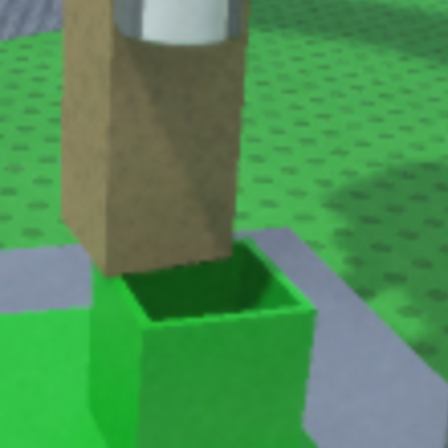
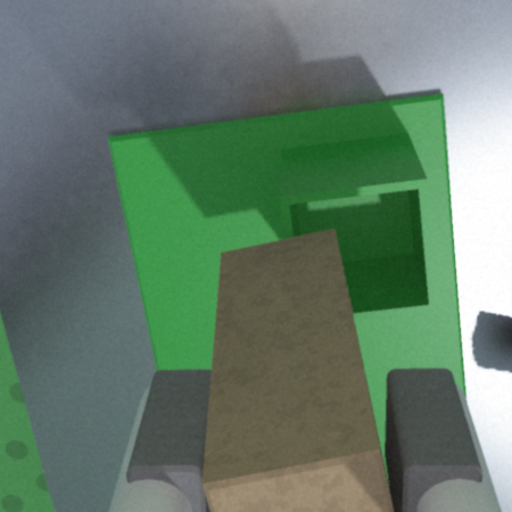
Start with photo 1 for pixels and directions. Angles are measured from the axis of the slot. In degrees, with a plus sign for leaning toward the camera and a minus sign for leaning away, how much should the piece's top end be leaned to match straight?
-3°
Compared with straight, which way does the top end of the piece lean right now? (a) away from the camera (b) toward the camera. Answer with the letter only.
b
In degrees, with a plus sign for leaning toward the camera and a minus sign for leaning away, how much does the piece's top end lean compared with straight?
+3°
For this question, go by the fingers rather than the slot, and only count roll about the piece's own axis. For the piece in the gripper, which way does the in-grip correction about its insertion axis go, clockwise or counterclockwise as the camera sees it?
clockwise
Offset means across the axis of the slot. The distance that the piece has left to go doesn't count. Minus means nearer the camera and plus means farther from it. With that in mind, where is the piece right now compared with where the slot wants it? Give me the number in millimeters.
+10.7 mm
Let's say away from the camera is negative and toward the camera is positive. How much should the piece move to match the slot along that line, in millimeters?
+10.7 mm
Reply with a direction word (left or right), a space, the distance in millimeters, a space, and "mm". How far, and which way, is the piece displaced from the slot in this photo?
left 8.8 mm
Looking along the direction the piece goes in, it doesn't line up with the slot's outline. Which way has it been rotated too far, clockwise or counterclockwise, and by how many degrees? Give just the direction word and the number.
counterclockwise 5
